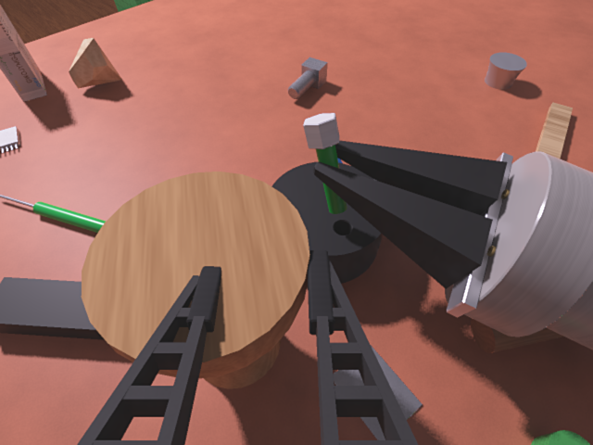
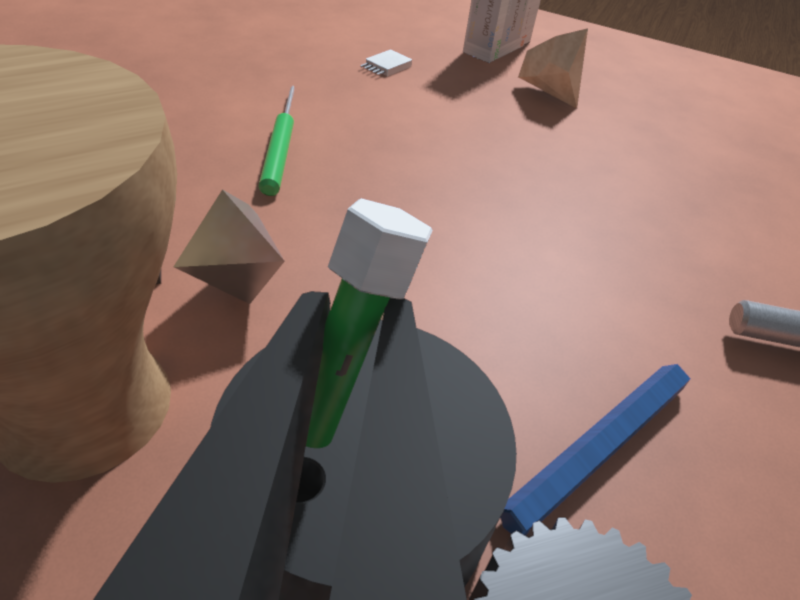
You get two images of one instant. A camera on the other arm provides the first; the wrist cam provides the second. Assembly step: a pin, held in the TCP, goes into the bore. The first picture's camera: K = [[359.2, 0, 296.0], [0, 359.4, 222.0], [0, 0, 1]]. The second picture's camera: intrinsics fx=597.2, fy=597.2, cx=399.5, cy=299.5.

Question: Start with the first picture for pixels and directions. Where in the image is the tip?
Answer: [338, 209]
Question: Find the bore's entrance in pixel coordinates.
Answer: [342, 227]
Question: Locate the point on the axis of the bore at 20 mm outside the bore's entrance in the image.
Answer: [346, 205]
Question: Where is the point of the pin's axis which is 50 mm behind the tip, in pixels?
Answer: [320, 122]
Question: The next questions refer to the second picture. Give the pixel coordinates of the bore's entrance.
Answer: [300, 479]
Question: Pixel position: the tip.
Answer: [310, 432]
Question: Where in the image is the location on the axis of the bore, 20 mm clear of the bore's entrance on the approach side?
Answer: [297, 431]
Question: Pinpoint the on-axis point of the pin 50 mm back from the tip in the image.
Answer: [389, 226]
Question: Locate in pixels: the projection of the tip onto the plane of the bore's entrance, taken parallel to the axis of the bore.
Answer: [311, 462]
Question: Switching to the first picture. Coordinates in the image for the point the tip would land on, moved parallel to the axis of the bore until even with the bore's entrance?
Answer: [336, 222]
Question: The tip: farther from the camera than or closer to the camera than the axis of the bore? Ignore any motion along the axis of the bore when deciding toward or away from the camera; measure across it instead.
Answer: Farther
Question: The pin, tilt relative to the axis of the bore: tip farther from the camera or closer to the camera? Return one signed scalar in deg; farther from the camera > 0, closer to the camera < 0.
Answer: -20
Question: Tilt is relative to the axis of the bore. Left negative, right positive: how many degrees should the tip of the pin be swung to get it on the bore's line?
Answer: -17°
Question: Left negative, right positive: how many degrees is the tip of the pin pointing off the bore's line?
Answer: 17°
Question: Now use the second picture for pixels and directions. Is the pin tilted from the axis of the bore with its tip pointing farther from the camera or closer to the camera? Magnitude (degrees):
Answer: Closer, 18°
